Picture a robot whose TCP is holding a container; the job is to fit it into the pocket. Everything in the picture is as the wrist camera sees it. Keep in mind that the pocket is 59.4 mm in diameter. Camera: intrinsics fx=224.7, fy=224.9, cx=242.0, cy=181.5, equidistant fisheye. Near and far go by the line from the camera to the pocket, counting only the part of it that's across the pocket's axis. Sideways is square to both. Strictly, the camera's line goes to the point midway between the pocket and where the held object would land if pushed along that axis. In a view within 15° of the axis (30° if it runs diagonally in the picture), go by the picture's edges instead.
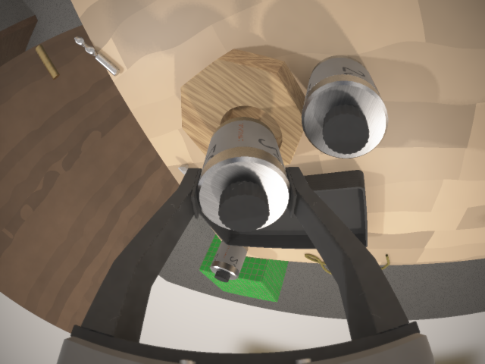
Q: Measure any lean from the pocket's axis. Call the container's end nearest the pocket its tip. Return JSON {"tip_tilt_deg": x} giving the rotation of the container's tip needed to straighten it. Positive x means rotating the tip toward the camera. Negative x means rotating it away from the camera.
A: {"tip_tilt_deg": 19}
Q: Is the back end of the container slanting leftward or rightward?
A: It slants rightward.
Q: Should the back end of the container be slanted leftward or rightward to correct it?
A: It should be slanted leftward.
